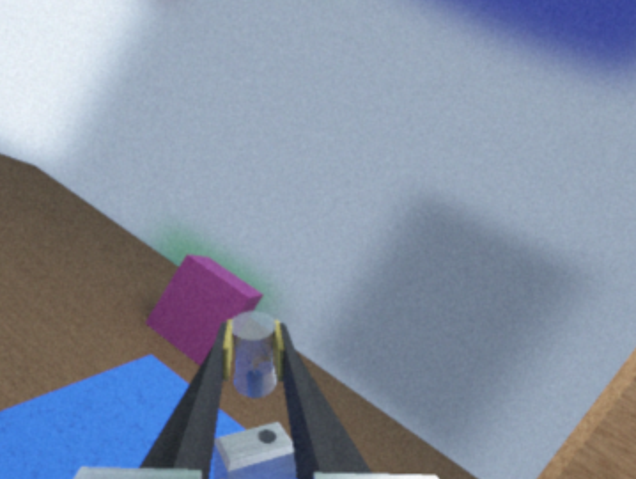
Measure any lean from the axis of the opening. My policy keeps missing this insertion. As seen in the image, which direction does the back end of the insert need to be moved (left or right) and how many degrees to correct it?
Right, 3 degrees

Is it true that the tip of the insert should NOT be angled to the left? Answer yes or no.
no

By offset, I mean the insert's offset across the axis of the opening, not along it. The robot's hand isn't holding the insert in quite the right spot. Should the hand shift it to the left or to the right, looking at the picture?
It should shift it to the right.

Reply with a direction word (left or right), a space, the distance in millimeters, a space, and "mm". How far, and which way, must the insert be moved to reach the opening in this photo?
right 5 mm

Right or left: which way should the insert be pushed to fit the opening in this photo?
It should be pushed to the right.

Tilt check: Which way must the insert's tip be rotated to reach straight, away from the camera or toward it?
The tip must be rotated 12° toward the camera.

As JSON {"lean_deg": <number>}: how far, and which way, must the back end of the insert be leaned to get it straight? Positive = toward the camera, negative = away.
{"lean_deg": -12}

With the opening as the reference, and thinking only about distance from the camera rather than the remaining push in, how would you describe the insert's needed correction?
Closer to the camera
